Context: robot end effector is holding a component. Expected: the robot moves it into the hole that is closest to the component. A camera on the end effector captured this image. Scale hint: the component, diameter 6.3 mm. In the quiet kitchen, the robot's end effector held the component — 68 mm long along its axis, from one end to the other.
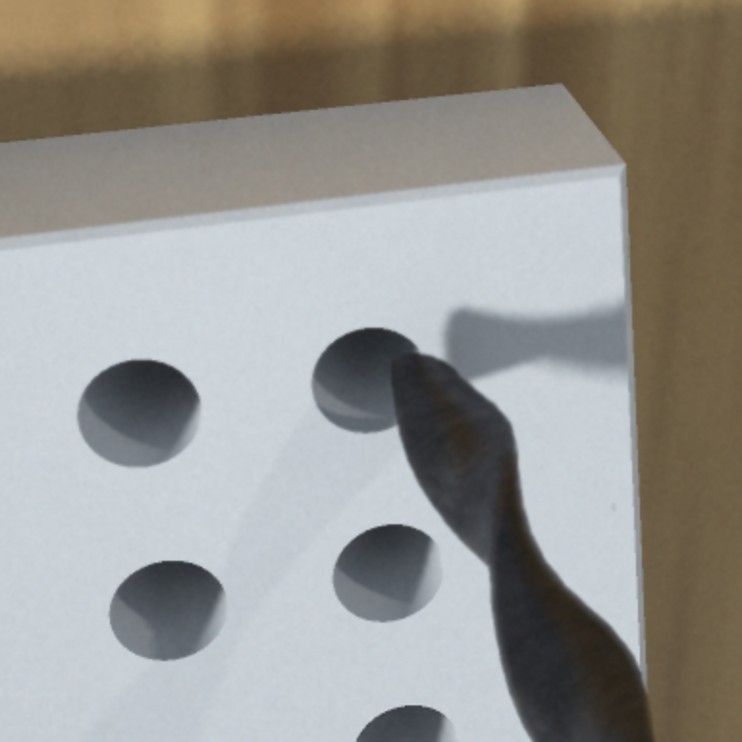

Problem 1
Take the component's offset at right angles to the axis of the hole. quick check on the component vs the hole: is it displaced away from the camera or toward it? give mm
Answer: toward the camera, 0.7 mm
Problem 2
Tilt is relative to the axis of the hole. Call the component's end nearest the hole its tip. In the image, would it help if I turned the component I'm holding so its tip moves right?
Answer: Yes
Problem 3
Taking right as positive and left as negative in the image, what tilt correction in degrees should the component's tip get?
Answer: 11°
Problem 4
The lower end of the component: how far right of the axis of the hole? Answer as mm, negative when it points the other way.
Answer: 3.5
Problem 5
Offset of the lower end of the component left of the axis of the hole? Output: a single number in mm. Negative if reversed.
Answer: -3.5
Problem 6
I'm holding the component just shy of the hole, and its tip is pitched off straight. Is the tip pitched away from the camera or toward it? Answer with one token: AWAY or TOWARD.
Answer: TOWARD
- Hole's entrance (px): [370, 380]
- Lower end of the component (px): [427, 376]
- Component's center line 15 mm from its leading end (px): [524, 576]
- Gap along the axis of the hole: 2.3 mm
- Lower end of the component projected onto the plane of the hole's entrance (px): [423, 358]
